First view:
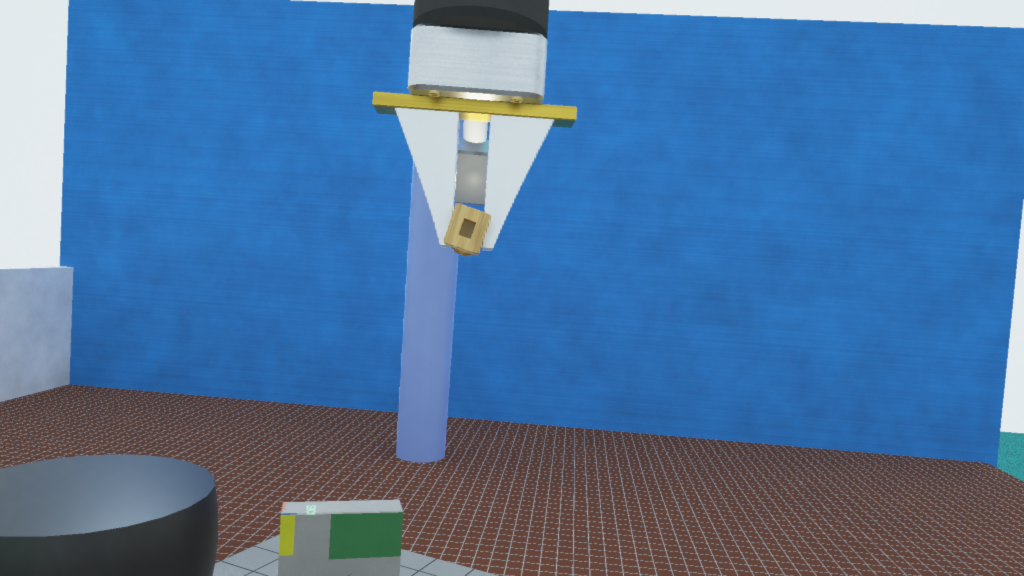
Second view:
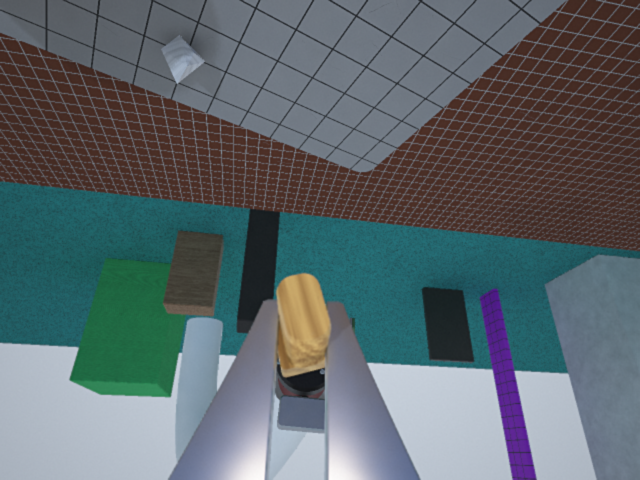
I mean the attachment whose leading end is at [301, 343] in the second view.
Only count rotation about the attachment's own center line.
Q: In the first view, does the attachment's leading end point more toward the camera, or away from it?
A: toward
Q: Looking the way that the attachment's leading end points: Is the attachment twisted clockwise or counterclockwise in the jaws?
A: counterclockwise
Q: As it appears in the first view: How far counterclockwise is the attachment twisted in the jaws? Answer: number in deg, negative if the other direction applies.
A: -15
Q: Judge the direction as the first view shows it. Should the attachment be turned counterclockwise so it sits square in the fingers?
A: yes
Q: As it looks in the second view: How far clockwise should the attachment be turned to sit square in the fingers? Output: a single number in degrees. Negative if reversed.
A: 15
